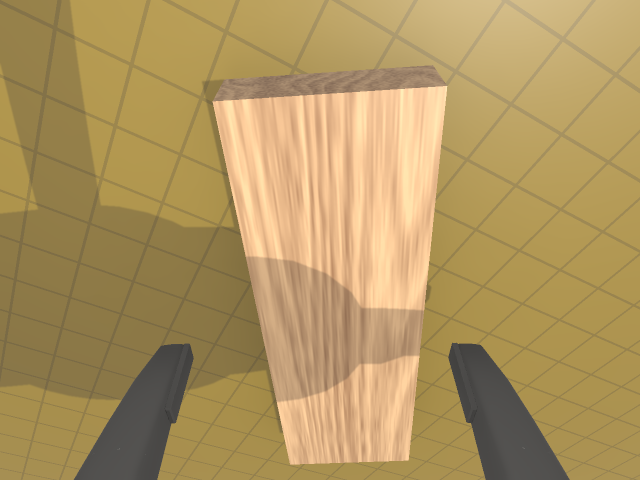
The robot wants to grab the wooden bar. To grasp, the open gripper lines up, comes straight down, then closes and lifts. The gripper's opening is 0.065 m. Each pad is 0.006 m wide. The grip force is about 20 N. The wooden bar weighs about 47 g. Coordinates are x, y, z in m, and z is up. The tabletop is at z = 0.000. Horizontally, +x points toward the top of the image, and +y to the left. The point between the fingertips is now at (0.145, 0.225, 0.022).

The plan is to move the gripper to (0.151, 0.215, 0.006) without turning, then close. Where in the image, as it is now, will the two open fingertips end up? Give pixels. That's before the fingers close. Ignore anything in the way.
(237, 290) and (474, 290)

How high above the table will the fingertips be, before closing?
0.006 m

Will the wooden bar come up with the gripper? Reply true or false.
true
